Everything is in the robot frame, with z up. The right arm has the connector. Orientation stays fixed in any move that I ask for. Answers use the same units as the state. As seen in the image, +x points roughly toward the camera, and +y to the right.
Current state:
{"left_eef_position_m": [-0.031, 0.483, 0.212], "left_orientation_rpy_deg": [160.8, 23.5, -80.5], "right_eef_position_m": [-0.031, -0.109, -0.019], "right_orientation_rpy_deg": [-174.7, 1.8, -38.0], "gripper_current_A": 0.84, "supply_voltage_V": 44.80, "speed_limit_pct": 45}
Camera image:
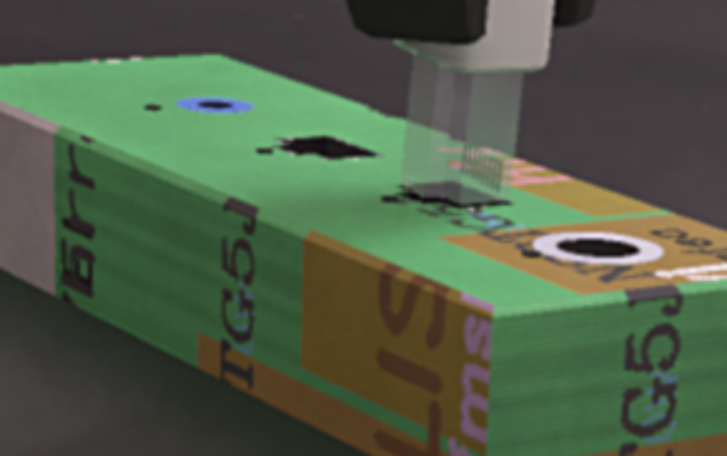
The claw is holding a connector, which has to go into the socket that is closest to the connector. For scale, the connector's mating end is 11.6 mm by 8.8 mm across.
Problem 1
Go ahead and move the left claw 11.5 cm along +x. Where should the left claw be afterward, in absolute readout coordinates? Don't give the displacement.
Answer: [0.084, 0.483, 0.212]

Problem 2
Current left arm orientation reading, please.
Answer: [160.8, 23.5, -80.5]
